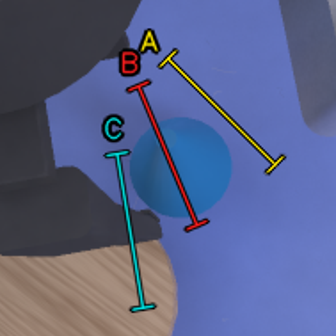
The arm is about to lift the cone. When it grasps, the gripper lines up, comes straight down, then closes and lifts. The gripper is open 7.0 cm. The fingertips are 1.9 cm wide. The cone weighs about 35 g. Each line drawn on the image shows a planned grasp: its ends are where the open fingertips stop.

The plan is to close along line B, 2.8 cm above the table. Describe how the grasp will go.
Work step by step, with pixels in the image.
Open fingertips: (138, 86) and (196, 225)
Way in: clear.
The fingers overlap it by 2.0 cm from their tips.
Width at the pads: 2.5 cm
Once gripped, the pads press on it about 25° from head-on.
Weight: about 35 g
Center of mass: (177, 159), 0.2 cm horizontally from the middle of where it's gripped
The pads can hold that.
Answer: It's held firmly, and lifts cleanly.
